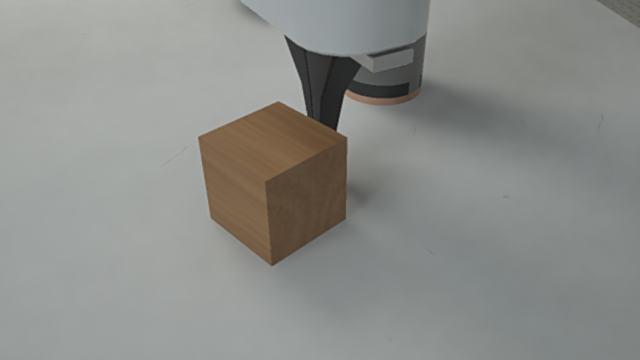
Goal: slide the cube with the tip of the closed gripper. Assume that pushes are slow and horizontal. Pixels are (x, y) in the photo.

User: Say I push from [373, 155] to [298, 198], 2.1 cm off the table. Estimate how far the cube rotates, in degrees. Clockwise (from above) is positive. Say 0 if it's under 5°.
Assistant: 35

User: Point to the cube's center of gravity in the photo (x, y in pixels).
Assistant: [275, 179]
